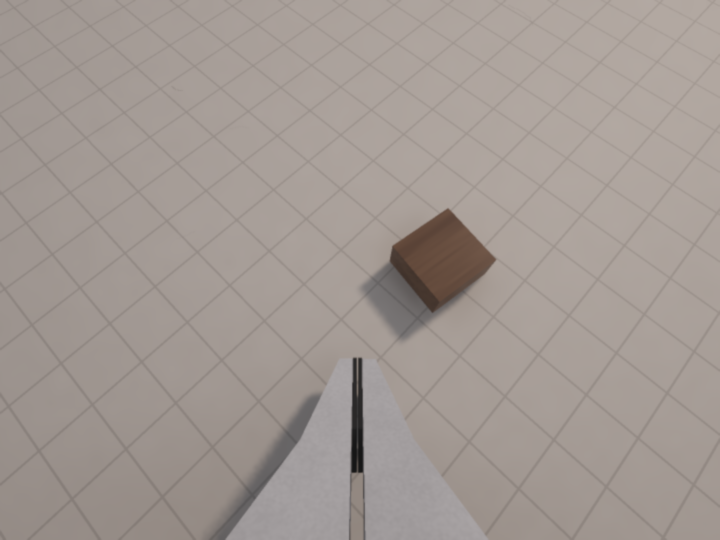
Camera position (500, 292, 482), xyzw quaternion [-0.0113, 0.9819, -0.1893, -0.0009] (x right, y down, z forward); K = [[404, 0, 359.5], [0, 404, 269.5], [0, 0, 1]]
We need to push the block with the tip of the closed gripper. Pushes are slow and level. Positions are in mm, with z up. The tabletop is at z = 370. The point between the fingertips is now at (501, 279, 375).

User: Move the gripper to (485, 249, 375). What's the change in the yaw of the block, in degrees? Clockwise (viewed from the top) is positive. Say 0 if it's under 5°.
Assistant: 21

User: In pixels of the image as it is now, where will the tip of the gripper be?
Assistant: (413, 267)

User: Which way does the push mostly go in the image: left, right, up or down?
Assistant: up

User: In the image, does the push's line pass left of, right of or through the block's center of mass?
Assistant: Left of it
